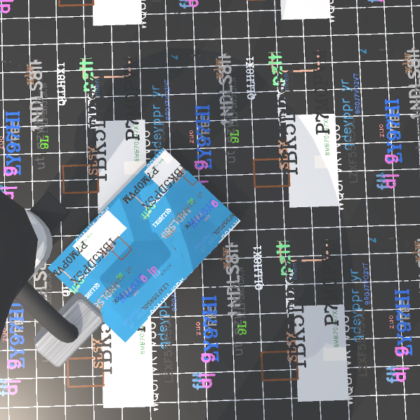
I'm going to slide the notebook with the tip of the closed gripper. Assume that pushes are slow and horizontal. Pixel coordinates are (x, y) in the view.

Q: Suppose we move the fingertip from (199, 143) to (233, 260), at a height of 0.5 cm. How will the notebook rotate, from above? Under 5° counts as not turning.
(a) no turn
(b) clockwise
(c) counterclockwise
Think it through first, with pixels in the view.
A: In the view, it goes mostly down.
The center of mass is at (144, 244).
The push's line passes right of the center of mass.
Pushing down, right of the center of mass, turns it clockwise.
Answer: b
